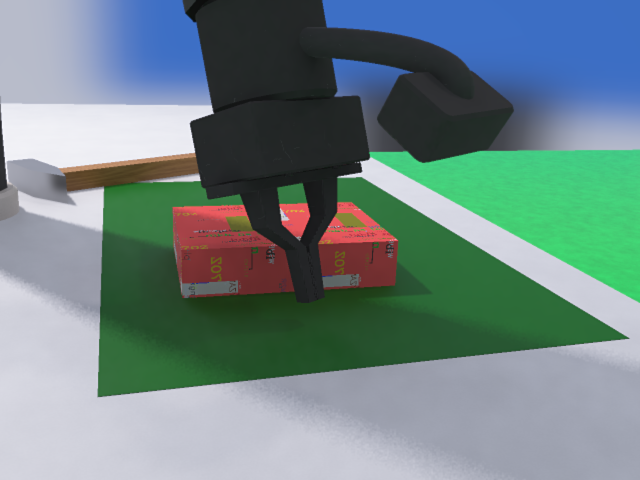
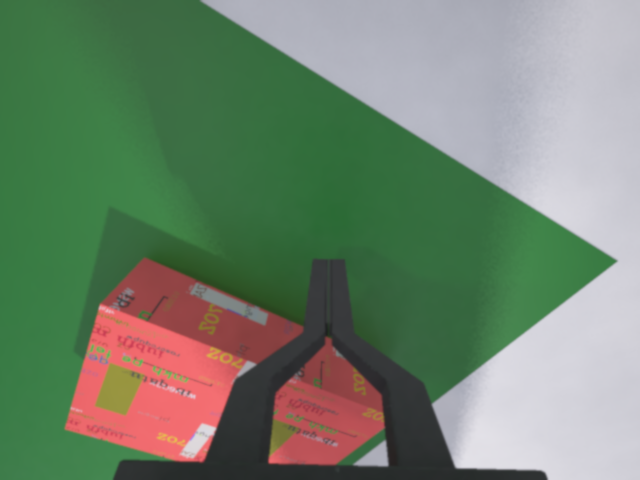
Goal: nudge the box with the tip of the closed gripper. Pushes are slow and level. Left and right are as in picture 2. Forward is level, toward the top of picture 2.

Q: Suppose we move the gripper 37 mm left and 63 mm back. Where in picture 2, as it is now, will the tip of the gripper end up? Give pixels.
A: (252, 369)

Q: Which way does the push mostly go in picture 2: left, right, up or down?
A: down

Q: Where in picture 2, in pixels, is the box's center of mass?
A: (232, 394)

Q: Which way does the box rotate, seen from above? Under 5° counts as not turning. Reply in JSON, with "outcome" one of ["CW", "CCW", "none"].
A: {"outcome": "none"}

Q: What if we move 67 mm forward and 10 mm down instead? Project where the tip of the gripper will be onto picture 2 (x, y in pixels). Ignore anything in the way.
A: (332, 63)

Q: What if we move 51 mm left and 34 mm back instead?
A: (212, 327)

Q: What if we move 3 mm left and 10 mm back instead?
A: (321, 287)

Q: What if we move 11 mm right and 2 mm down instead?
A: (356, 263)

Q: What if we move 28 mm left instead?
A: (257, 265)
